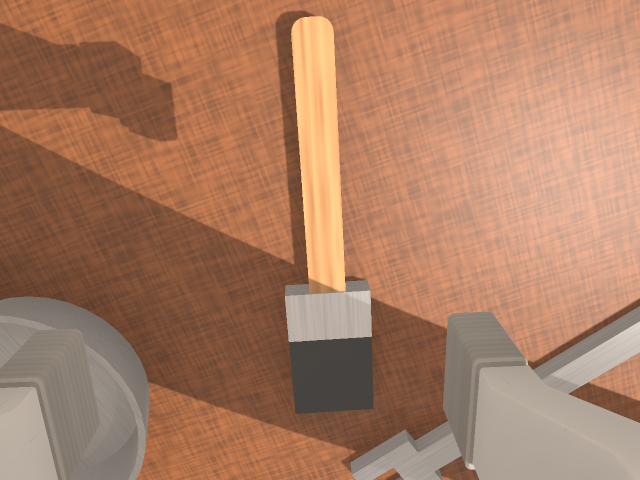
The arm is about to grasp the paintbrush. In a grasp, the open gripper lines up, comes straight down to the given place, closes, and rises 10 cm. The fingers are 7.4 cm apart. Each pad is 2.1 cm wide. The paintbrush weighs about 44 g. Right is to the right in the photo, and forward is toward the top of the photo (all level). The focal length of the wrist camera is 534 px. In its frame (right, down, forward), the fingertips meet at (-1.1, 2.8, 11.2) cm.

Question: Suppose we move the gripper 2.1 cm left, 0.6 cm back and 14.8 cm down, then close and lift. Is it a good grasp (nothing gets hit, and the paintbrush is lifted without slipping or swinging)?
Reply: No.

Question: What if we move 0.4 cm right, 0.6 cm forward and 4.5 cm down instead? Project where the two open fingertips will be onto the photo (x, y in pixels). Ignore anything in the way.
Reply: (164, 270) and (421, 260)

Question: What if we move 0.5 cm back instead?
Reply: (95, 399) and (442, 384)

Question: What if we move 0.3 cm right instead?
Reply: (105, 378) and (457, 363)

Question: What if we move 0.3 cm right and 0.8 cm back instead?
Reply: (111, 410) and (455, 395)
